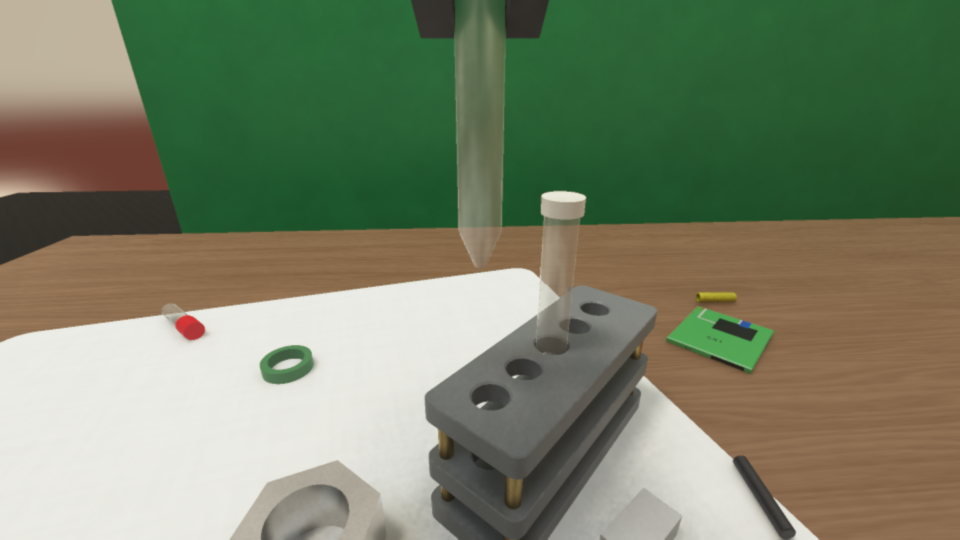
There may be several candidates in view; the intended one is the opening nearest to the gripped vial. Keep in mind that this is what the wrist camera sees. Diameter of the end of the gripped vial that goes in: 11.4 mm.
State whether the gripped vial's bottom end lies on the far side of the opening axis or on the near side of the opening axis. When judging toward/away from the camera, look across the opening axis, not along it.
Far side
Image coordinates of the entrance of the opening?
(490, 395)
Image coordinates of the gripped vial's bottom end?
(480, 266)
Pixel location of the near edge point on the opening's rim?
(490, 408)
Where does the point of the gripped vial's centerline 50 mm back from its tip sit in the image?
(480, 63)
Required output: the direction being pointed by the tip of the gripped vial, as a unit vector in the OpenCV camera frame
[0.00, 0.91, 0.41]
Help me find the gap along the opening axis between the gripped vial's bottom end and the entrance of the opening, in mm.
41.7 mm
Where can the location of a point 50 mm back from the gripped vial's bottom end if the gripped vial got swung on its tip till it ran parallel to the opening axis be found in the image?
(480, 63)
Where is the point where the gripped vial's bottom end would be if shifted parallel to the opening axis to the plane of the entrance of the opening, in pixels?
(480, 387)
